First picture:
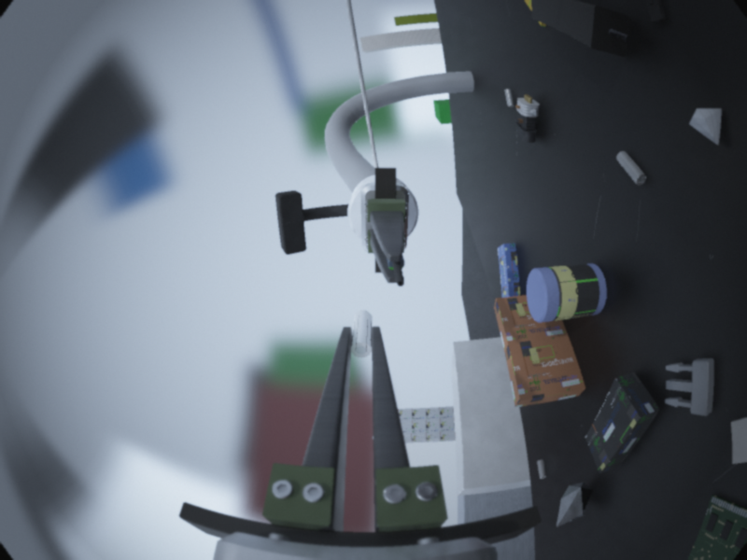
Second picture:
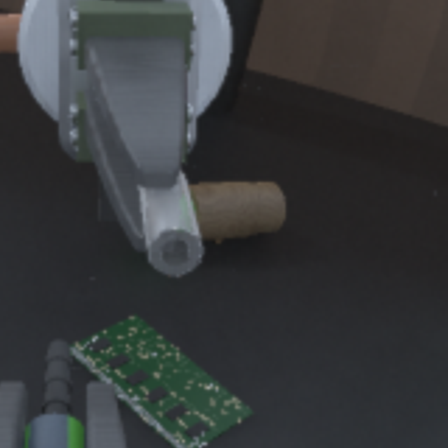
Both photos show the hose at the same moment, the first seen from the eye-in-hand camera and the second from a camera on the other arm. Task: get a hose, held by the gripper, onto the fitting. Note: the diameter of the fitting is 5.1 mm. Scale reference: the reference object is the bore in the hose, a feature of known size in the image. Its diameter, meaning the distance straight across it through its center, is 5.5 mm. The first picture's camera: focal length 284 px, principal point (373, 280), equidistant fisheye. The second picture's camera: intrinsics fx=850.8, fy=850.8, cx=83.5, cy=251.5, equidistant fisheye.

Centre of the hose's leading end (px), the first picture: (363, 317)
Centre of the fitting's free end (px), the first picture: (400, 283)
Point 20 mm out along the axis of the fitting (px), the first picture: (404, 303)
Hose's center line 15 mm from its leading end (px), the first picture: (362, 333)
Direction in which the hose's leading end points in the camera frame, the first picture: [0.01, -0.46, 0.89]
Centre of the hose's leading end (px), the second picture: (175, 252)
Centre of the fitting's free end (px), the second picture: (59, 348)
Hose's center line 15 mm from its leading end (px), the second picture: (168, 215)
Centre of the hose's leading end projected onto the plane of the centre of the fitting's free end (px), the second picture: (175, 254)
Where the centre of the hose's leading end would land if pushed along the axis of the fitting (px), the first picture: (363, 316)
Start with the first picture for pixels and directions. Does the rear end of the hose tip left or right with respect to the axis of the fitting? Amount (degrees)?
1 degree left
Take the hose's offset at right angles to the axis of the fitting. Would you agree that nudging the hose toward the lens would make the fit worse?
No
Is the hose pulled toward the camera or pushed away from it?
pushed
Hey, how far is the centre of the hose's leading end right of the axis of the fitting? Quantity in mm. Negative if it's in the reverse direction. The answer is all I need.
-21.9
